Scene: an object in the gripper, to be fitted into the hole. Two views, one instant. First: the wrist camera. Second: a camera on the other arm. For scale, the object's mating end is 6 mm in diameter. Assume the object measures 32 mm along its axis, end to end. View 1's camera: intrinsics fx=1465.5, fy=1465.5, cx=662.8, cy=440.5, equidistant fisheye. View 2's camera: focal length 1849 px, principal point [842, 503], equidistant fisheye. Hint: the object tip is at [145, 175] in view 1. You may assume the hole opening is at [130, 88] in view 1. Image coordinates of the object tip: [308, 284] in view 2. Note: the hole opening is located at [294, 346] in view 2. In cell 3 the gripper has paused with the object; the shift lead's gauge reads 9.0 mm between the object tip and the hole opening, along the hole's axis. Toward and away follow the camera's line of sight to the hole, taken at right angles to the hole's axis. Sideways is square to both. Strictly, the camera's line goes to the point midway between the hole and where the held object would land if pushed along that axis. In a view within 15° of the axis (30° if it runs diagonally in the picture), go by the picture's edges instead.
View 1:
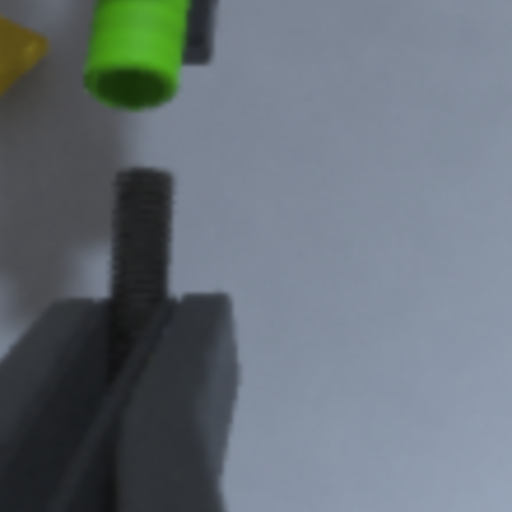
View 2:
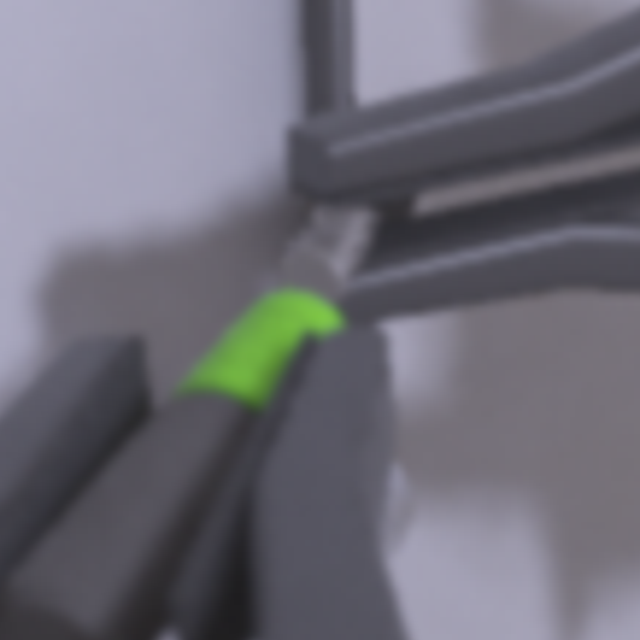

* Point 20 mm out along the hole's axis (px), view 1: [109, 277]
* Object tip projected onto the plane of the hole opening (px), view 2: [276, 321]
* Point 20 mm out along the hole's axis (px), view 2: [359, 267]
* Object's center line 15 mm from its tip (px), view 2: [338, 229]
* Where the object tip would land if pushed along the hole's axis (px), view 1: [154, 94]
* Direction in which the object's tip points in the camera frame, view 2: [0.08, 0.44, -0.89]
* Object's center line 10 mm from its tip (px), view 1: [139, 276]

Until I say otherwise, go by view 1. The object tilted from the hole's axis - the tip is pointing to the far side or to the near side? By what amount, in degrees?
6 degrees to the near side

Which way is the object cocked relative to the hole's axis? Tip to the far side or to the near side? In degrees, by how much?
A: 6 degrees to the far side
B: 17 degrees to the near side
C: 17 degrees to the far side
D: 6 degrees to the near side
D

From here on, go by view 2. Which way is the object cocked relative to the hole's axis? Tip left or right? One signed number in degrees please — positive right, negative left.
6

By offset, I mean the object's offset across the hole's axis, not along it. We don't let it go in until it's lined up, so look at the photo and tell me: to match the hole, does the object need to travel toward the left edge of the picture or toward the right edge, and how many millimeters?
Toward the right edge, 1 mm
